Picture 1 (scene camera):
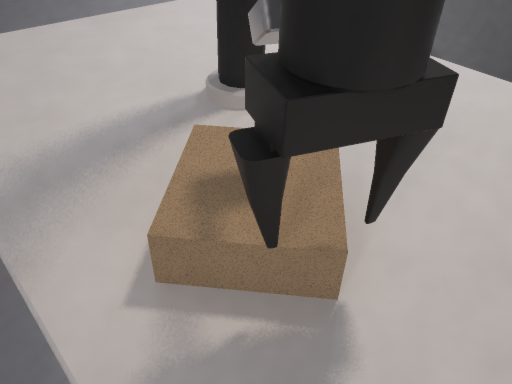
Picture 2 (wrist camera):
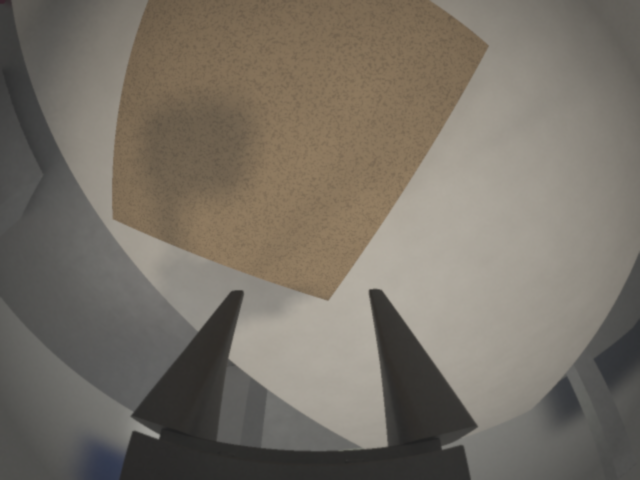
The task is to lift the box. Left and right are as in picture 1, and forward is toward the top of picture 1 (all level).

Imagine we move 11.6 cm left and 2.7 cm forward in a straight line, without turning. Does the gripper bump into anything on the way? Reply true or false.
false
